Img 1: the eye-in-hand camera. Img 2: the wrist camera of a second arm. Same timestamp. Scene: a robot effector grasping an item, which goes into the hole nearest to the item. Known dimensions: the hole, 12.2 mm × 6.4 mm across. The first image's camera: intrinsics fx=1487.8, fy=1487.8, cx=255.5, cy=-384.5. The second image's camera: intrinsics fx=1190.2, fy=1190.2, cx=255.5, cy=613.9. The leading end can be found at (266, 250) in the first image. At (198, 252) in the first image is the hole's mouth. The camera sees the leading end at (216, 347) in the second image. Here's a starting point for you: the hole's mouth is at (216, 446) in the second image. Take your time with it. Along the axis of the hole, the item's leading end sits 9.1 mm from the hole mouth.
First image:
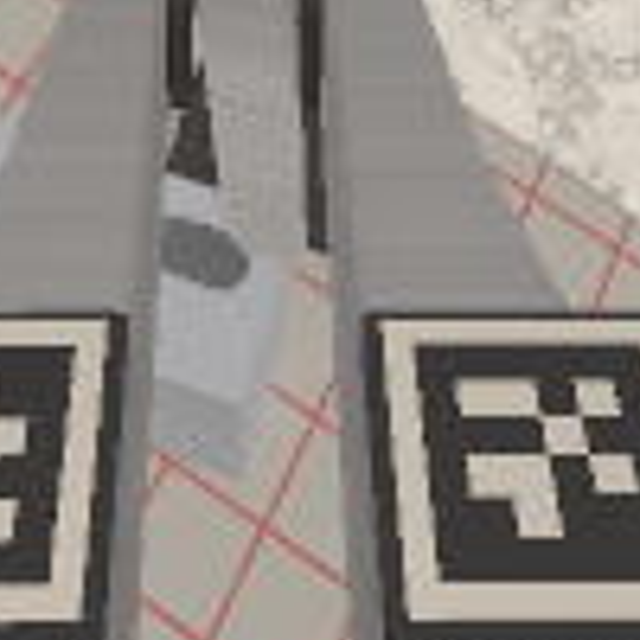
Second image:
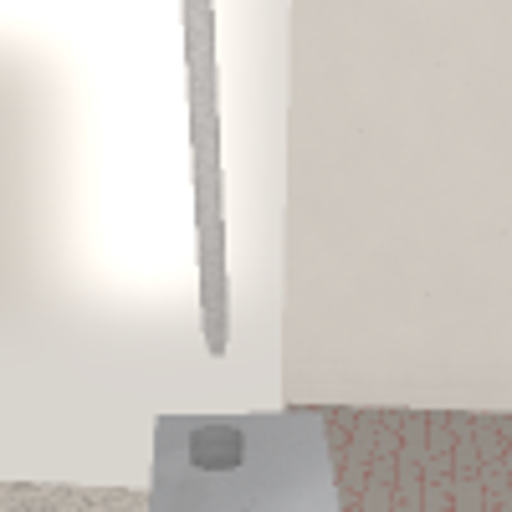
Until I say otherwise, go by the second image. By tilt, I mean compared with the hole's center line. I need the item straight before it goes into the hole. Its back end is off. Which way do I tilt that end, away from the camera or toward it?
Away from the camera.
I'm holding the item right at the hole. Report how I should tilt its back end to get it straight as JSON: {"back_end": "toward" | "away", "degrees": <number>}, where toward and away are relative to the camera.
{"back_end": "away", "degrees": 3}
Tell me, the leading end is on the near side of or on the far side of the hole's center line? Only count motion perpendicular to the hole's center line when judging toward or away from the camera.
Far side
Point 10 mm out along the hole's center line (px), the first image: (196, 220)
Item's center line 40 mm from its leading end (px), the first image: (251, 70)
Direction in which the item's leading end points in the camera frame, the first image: [0.04, 0.70, 0.71]
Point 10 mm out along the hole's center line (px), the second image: (215, 366)
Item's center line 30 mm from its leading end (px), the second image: (201, 78)
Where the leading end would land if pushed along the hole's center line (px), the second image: (217, 417)
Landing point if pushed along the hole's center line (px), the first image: (265, 278)
